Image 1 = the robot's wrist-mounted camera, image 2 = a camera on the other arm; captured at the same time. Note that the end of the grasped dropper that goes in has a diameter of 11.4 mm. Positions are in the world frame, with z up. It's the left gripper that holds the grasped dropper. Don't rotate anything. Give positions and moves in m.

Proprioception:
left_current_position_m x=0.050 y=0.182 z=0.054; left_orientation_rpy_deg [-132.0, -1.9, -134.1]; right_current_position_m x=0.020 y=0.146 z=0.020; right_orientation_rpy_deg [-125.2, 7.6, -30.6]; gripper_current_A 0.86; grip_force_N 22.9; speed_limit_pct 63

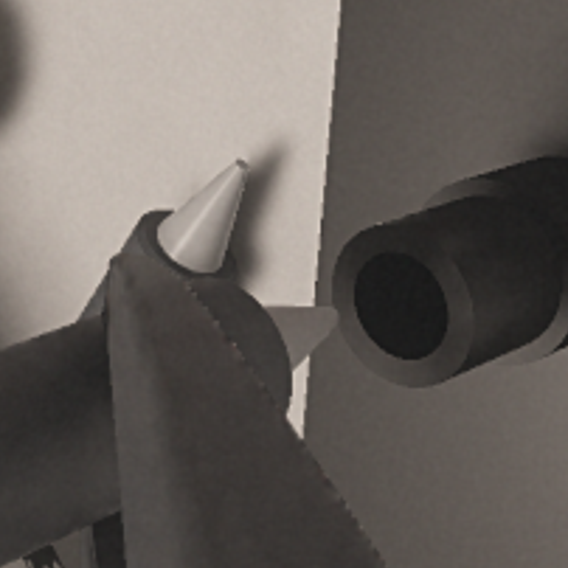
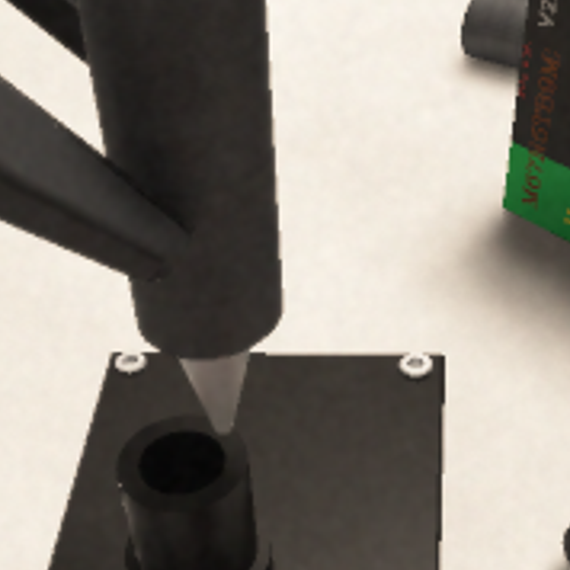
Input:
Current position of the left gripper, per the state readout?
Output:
x=0.050 y=0.182 z=0.054
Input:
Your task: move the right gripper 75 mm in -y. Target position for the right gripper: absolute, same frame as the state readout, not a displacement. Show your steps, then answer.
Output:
Now at x=0.020 y=0.146 z=0.020
Move by x=0.000 y=-0.075 z=0.000
x: 0.020 + 0.000 = 0.020
y: 0.146 - 0.075 = 0.071
z: 0.020 + 0.000 = 0.020
=> x=0.020 y=0.071 z=0.020
